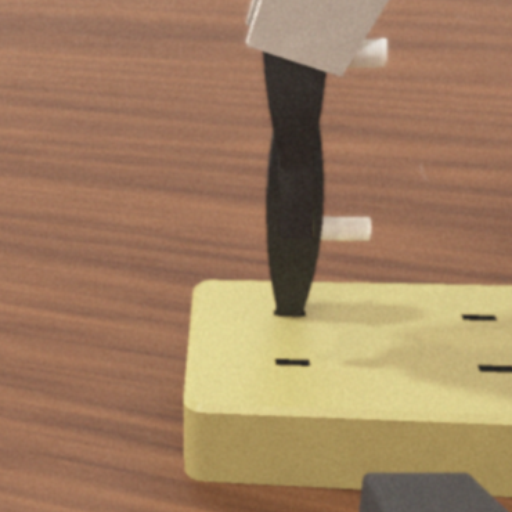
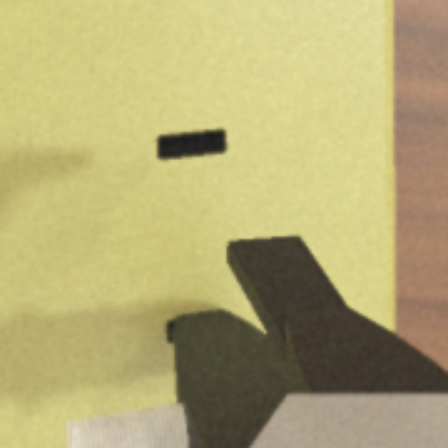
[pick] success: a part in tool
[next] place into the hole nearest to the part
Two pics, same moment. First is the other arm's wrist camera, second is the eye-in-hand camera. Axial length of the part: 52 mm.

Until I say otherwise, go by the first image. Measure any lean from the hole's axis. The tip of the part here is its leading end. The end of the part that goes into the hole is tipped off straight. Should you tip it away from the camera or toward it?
away

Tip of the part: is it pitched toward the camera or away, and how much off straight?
Toward, 5.1°

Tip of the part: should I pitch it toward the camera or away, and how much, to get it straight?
Away, 5.1°

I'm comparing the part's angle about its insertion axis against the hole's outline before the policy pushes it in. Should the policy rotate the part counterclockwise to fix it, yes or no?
Yes.

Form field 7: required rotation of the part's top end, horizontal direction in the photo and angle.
Right, 2.4°

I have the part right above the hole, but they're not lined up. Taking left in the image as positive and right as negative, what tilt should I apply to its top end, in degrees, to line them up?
-2.4°

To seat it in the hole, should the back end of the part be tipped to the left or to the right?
right
